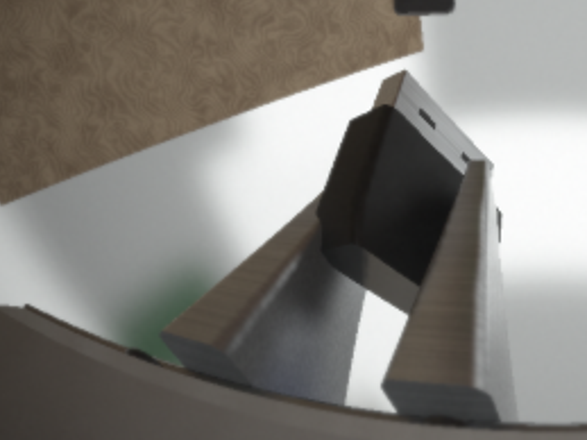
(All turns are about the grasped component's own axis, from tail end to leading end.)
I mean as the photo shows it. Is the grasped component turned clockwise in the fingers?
No
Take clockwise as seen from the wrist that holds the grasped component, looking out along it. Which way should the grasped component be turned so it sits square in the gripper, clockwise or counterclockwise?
Clockwise
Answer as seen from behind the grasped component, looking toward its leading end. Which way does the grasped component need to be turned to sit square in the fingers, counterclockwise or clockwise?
Clockwise
